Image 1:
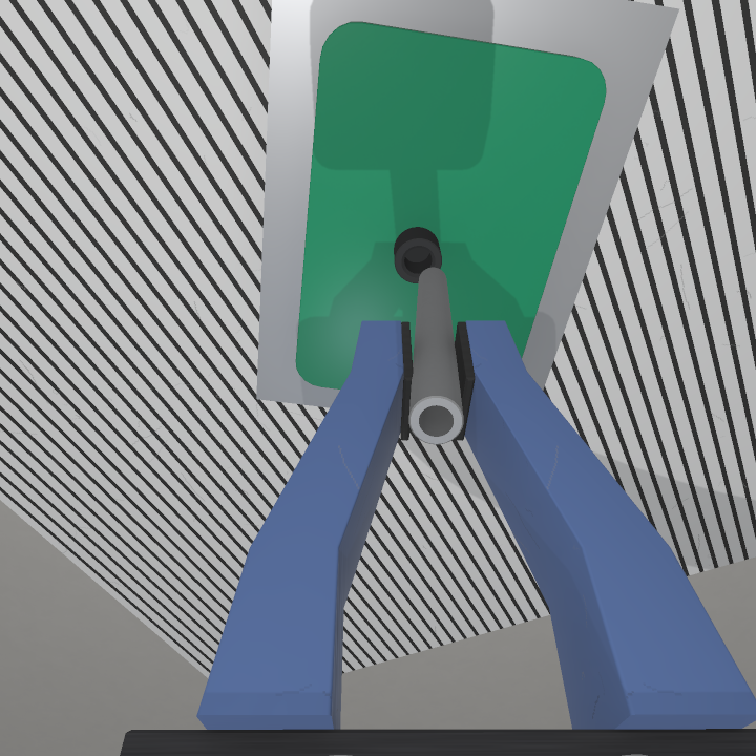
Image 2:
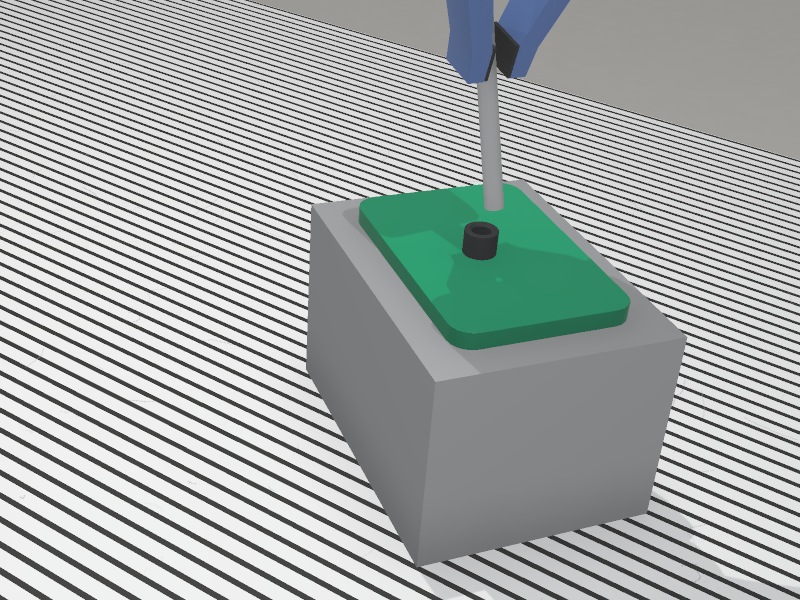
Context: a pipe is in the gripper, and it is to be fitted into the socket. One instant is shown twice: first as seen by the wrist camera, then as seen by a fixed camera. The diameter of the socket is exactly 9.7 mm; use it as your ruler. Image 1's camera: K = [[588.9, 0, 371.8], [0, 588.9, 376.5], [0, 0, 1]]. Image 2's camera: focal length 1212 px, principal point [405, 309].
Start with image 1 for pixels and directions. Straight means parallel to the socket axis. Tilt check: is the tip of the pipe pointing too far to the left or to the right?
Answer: right
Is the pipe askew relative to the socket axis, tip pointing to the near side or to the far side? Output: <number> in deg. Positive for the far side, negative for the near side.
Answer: +11.0
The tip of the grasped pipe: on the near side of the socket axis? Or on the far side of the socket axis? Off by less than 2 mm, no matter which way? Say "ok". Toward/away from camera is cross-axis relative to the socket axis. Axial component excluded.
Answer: Far side
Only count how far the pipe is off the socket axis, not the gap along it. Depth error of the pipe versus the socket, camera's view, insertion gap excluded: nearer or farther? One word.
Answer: farther
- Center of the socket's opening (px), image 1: [418, 262]
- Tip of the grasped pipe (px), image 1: [432, 281]
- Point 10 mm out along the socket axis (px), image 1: [419, 273]
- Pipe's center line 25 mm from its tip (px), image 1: [433, 300]
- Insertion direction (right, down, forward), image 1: [0.02, -0.54, 0.84]
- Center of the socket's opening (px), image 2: [481, 229]
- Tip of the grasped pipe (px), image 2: [494, 207]
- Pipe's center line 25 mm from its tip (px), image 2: [491, 157]
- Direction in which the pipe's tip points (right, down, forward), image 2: [0.08, 0.90, 0.42]
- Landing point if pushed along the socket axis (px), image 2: [491, 229]
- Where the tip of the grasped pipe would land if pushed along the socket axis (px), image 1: [430, 267]
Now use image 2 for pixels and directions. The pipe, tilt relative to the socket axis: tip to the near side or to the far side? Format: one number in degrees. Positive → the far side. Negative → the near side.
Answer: -5.9
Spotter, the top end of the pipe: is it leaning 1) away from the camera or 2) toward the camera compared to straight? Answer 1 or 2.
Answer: 1
